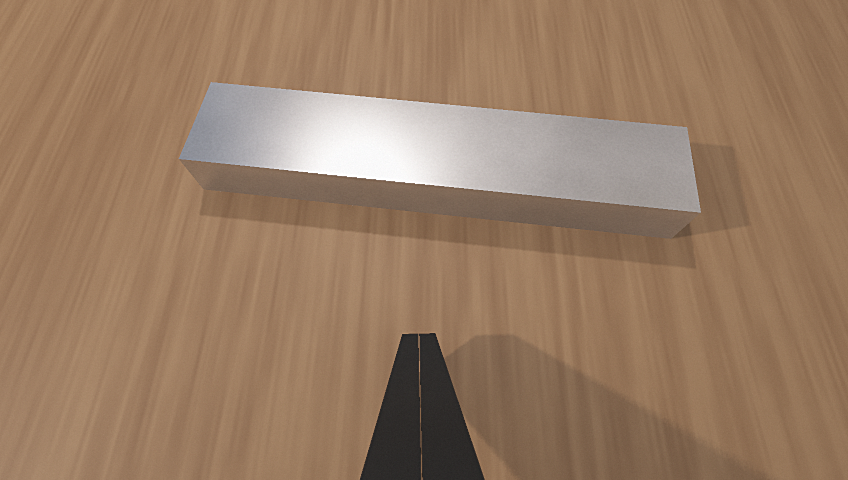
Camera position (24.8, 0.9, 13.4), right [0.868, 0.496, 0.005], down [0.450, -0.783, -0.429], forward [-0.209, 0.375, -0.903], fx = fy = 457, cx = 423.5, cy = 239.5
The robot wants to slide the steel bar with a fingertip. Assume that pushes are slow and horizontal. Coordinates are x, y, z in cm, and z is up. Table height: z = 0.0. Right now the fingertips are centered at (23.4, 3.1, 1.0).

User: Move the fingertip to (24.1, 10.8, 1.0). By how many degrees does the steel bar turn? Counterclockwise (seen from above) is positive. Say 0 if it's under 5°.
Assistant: 16
